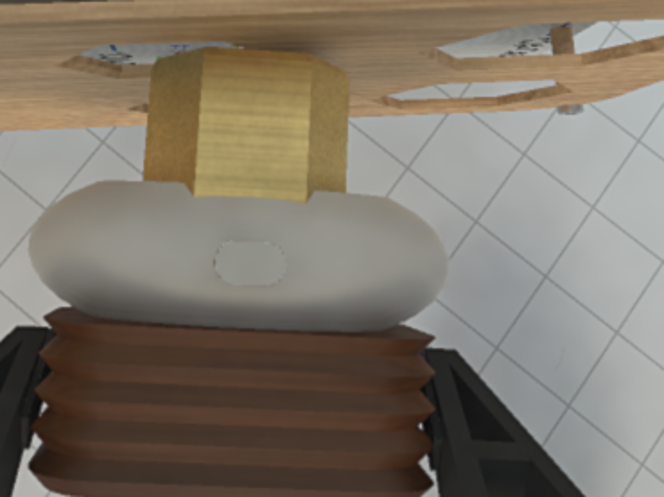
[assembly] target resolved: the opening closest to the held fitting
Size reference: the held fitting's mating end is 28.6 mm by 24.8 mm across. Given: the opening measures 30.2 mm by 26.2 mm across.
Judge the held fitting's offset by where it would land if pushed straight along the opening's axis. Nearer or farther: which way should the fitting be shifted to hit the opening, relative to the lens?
Farther

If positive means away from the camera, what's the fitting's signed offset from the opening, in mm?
-3 mm

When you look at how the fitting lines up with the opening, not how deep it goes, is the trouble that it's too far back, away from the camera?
No

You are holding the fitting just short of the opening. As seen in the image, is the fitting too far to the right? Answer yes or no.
Yes

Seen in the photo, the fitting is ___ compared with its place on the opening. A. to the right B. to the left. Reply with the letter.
A

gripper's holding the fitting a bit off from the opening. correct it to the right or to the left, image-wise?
to the left

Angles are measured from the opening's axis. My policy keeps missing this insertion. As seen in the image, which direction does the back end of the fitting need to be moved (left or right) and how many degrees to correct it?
Right, 6 degrees

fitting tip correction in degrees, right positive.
-6

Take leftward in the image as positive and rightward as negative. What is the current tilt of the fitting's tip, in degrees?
-6°
